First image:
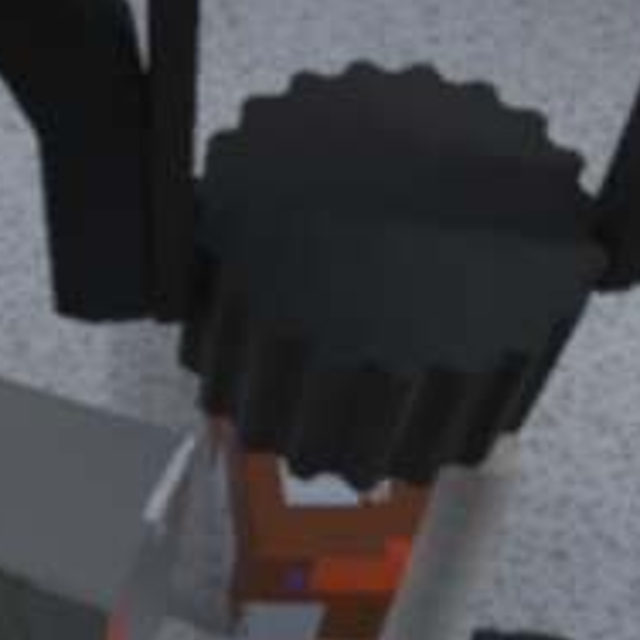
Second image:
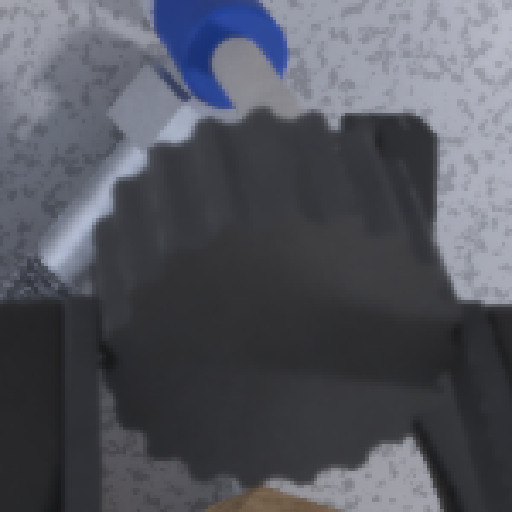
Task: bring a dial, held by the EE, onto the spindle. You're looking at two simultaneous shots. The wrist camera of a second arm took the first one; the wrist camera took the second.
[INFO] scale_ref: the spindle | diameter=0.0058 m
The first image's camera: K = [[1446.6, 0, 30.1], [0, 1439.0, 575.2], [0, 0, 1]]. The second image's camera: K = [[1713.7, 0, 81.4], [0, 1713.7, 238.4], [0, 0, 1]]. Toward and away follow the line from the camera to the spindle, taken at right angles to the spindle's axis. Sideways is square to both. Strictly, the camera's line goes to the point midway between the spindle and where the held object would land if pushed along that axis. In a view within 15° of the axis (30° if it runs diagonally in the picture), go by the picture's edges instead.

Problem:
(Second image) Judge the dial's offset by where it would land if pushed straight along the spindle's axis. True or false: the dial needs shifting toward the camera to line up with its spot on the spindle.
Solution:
False

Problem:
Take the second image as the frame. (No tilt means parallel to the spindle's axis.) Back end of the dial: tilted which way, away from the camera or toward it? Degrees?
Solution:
Away from the camera, 10°

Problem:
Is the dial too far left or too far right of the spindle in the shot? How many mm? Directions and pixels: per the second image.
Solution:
Left, 7 mm

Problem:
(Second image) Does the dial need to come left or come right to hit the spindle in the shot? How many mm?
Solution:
Right, 7 mm

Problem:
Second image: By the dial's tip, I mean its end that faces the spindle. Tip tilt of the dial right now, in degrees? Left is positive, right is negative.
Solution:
-9°

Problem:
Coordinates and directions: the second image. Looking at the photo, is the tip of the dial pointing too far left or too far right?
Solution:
It's pointing too far right.
